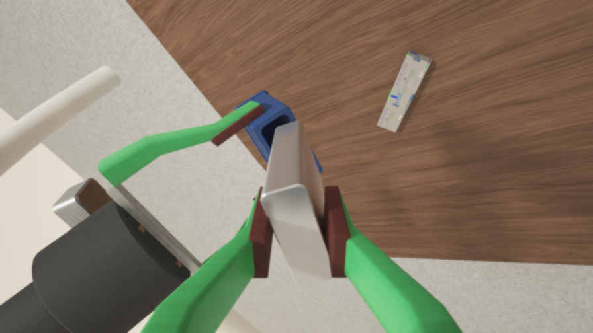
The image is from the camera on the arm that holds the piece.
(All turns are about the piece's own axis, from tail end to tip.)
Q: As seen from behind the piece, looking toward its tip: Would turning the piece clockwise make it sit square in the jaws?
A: yes
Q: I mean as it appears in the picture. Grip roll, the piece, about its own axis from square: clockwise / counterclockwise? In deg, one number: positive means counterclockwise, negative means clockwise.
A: 17
